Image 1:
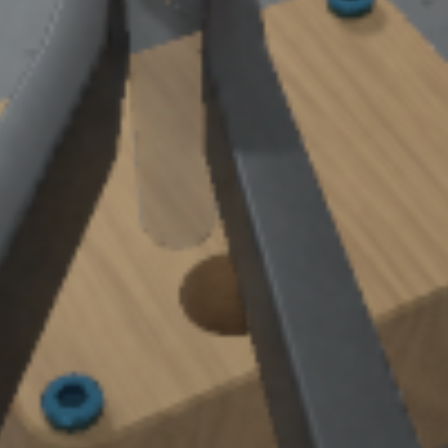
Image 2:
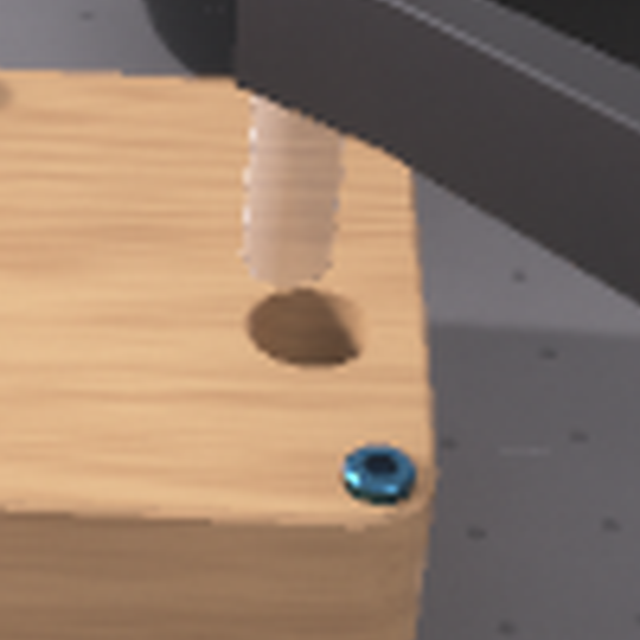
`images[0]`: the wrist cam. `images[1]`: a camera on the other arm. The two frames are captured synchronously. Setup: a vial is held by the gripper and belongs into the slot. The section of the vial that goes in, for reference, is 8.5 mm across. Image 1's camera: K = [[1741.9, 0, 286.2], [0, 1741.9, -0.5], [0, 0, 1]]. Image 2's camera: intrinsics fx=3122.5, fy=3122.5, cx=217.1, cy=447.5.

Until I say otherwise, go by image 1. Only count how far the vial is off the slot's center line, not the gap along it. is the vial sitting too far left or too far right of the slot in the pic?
too far left
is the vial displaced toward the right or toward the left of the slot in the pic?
toward the left
